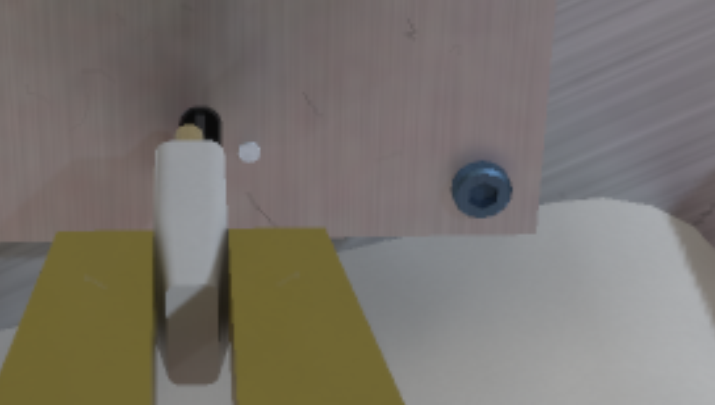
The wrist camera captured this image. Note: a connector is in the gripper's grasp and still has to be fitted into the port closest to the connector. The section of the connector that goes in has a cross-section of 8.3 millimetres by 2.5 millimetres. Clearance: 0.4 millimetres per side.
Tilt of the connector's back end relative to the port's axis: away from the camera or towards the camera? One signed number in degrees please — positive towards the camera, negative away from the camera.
0.0

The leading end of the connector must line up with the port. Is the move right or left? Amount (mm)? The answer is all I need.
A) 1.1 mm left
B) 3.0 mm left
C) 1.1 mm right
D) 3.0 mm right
C

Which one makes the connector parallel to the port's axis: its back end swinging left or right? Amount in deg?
left, 0.1 deg

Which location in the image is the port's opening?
[200, 151]

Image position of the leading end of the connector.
[189, 162]

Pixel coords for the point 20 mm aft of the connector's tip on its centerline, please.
[192, 298]

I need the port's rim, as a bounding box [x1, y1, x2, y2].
[182, 109, 218, 192]

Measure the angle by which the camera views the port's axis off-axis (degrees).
32.2 deg

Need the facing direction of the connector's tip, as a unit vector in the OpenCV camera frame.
[0.01, -0.46, 0.89]

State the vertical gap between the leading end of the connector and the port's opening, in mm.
3.3 mm

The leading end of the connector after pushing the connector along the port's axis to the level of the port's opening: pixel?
[189, 143]
